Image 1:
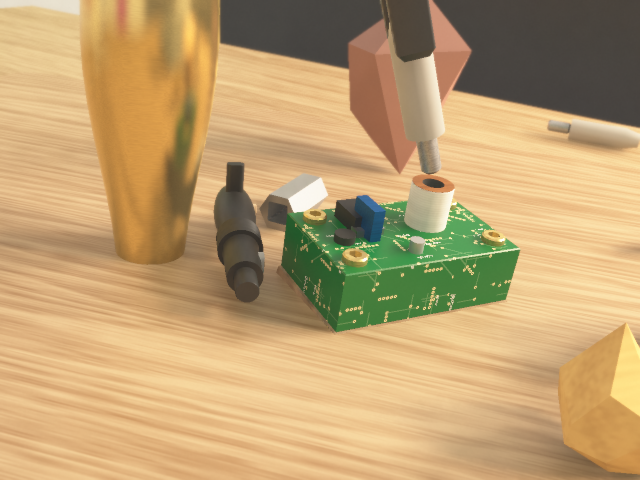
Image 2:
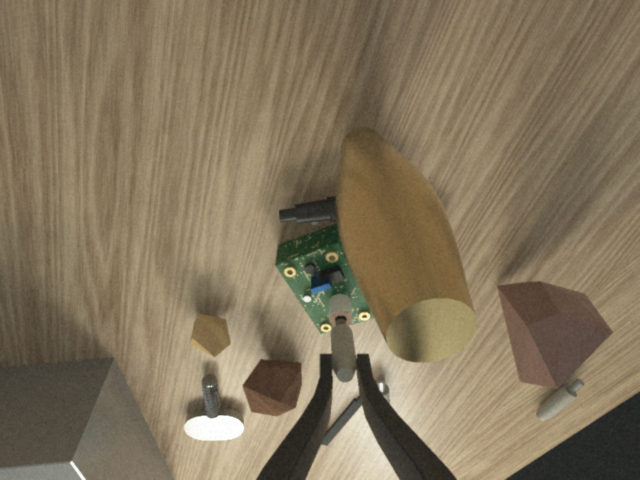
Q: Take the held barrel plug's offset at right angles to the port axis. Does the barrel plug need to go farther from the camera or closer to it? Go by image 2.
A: Farther from the camera, by 1.2 mm.

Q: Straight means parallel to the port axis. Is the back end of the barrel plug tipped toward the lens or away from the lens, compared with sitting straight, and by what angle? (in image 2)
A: Toward the lens, 20°
